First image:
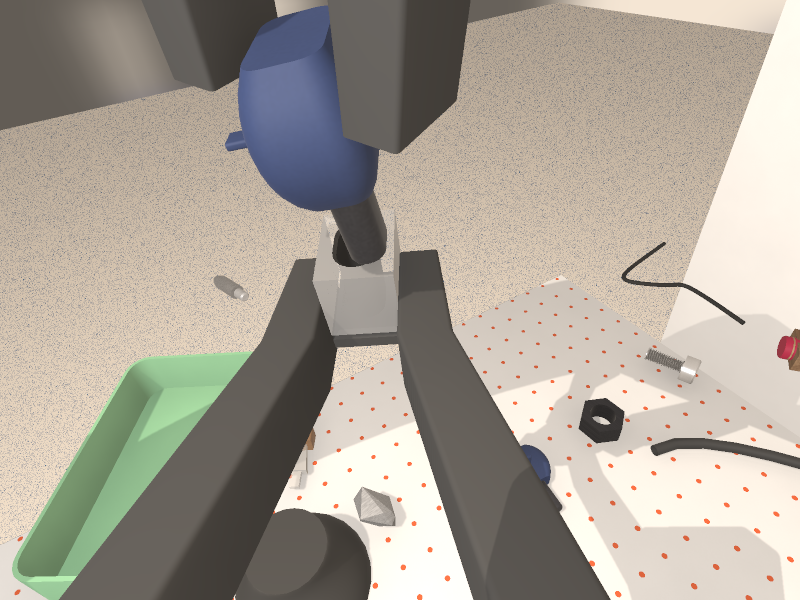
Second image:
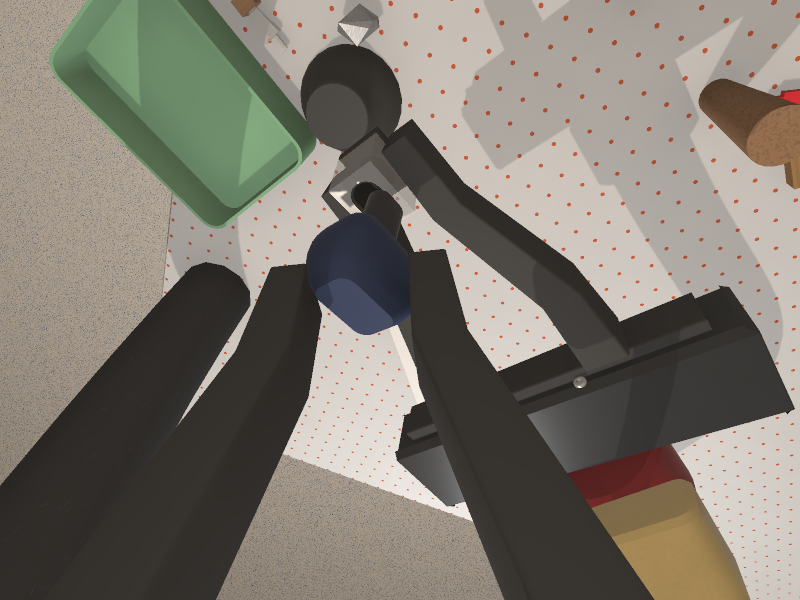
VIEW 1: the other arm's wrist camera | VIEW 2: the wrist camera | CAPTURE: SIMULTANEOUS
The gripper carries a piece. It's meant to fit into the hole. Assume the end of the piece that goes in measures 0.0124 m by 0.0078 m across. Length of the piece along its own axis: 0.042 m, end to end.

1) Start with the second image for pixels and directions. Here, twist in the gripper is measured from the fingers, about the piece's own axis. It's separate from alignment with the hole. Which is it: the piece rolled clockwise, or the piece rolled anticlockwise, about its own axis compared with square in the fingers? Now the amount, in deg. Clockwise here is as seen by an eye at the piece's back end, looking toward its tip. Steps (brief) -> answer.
Across its tip, its midline runs from [373, 191] to [397, 218]
Square in the fingers, that would run from [383, 189] to [388, 220]
So it's rolled about 32° anticlockwise
Final answer: Anticlockwise, 32 degrees
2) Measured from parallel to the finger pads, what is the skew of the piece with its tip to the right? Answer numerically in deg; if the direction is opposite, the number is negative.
+11
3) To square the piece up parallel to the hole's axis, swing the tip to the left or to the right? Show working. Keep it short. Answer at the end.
Tip at [386, 205]
30 mm back along its center line: [365, 273]
If it were straight, that would be at [377, 268]
The difference has a component of 10.7 px to the left
At about 3.84 px/mm, that's 10.7 / 3.84 = 2.8 mm
Its back end leans asin(2.8 / 30) = 5° that way, so its tip points to the right
Final answer: Left
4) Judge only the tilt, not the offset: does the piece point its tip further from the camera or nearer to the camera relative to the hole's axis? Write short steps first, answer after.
If it were straight, the piece would be seen about 32° from end-on
It's seen about 38° from end-on
Its back end leans 38 - 32 = 6° further from the camera, so its tip points nearer to the camera
Final answer: Nearer
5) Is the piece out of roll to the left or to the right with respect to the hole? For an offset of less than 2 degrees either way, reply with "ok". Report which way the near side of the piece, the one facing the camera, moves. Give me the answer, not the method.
ok
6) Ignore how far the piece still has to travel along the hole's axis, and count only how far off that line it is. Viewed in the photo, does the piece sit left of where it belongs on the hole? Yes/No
No
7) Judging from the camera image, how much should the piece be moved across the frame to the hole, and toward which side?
4.3 mm toward the left
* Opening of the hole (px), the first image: [356, 243]
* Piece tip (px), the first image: [369, 244]
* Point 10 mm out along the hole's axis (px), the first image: [347, 206]
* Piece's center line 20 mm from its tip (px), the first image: [338, 164]
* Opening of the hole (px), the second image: [372, 201]
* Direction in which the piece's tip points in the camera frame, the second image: [0.15, -0.73, 0.66]
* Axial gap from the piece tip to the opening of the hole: 1.8 mm
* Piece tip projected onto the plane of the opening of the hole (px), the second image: [386, 202]
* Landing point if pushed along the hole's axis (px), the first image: [371, 250]
